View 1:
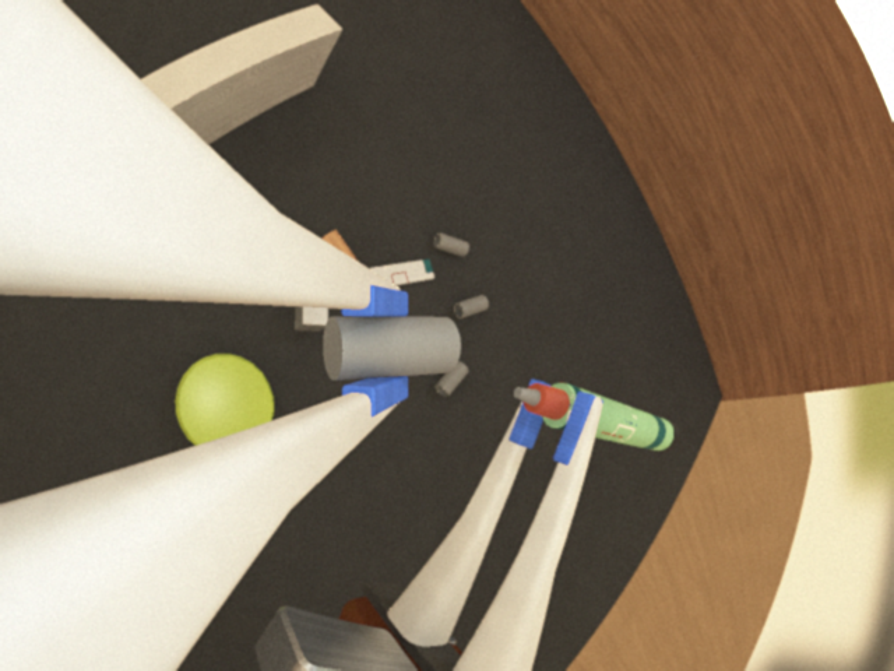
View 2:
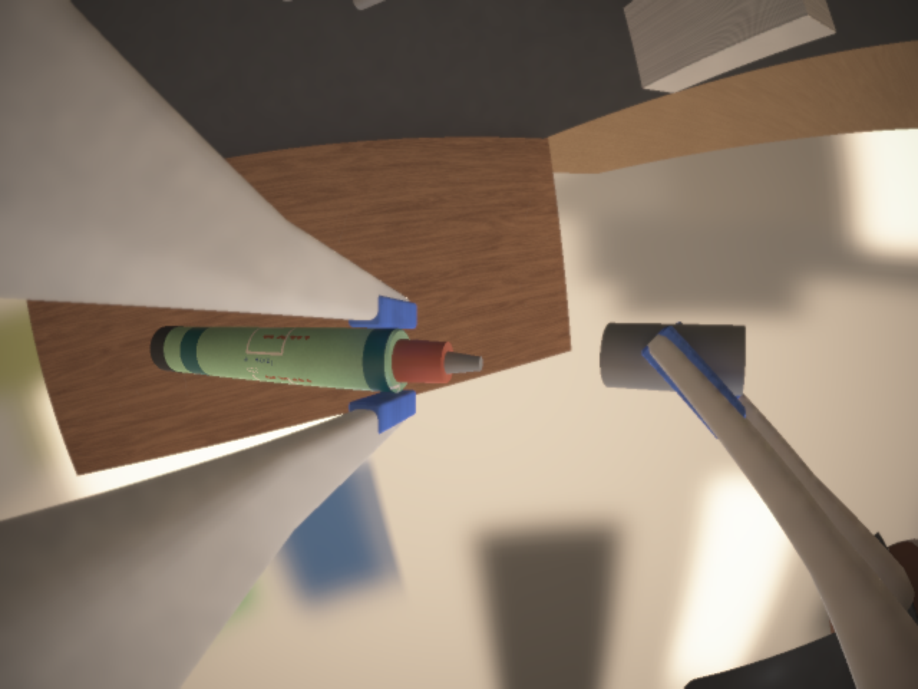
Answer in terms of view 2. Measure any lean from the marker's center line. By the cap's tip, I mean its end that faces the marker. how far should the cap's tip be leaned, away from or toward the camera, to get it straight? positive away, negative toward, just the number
-18°
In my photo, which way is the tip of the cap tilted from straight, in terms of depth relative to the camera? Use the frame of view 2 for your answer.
Away from the camera
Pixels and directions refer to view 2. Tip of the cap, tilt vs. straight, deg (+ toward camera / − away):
-18°
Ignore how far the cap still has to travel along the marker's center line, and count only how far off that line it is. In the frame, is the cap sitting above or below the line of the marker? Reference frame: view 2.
Above
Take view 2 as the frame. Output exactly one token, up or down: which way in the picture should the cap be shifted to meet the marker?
down
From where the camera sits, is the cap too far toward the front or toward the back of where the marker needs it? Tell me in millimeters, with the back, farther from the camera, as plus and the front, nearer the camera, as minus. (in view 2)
+6 mm
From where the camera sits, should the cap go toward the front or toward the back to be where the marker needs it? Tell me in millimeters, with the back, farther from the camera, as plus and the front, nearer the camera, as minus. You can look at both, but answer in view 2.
-6 mm
